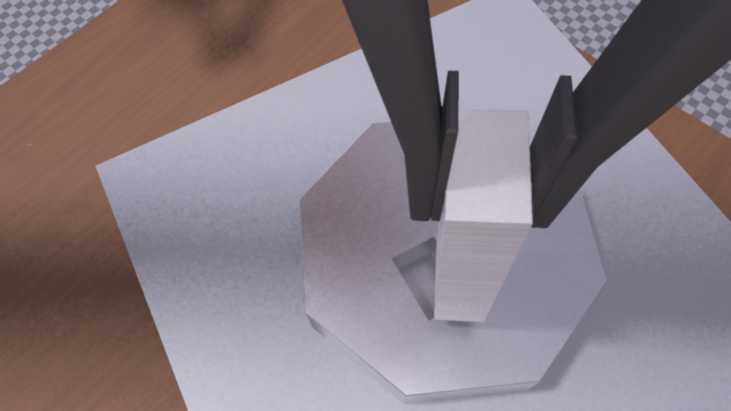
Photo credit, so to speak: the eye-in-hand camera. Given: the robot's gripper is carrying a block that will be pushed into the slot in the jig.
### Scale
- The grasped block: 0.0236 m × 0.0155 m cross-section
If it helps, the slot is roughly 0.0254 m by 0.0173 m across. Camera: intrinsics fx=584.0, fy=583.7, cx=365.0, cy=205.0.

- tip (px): (459, 284)
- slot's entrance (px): (431, 277)
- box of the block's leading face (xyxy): [434, 249, 483, 322]
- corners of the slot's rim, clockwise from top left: (391, 258), (433, 236), (472, 297), (428, 321)
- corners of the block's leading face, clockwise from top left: (436, 249), (483, 251), (483, 322), (434, 319)
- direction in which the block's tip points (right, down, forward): [0.08, 0.39, 0.92]
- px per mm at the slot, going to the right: 2.9
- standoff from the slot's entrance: 11.1 mm
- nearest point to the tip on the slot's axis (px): (433, 266)
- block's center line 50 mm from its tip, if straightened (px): (482, 222)
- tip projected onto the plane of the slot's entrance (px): (455, 294)

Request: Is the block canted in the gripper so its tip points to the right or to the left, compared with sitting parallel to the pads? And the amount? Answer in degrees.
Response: right, 3°

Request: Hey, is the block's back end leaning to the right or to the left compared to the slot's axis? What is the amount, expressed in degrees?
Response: left, 2°

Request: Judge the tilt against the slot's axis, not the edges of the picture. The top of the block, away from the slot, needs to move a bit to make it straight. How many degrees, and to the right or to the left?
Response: 2° to the right

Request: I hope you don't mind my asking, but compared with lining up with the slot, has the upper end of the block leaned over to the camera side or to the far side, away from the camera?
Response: Camera side

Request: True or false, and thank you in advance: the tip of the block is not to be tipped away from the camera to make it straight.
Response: True

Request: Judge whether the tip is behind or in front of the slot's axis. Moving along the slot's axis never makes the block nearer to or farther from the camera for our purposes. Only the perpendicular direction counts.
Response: in front

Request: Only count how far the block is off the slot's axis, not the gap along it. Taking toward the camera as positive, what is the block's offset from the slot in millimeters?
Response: 3.4 mm

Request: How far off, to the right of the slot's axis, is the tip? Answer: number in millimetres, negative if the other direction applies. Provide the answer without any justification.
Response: 9.6

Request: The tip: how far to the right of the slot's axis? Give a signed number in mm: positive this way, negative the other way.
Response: 9.6

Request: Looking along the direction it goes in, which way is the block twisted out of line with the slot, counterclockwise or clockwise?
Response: It's twisted 33° clockwise out of line.
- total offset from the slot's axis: 10.1 mm
